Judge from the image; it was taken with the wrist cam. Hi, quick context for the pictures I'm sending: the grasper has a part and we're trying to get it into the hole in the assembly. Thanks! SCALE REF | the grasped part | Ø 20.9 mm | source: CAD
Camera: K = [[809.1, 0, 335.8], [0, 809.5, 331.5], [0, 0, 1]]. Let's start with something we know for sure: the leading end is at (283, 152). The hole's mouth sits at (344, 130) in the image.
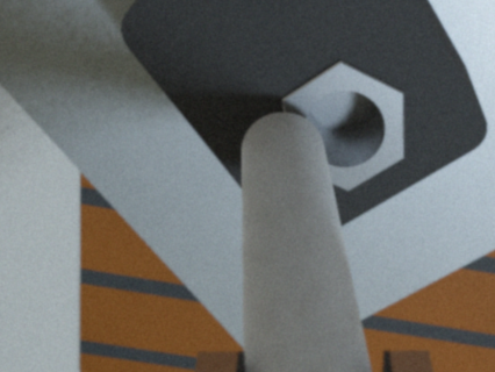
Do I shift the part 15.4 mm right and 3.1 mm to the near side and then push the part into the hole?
Not yet. Tilt the part's tail end 5.7 deg left, pivoting on its leading end. Then make that move, and push it straight in.
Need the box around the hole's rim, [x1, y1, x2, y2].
[304, 90, 385, 167]
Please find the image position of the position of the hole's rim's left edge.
(304, 127)
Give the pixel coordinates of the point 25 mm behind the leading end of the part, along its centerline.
(288, 197)
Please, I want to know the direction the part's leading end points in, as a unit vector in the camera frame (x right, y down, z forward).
[-0.10, -0.59, 0.80]
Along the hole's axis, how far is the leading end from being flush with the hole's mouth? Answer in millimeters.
9.4 mm
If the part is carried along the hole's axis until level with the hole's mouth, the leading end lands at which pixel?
(285, 137)
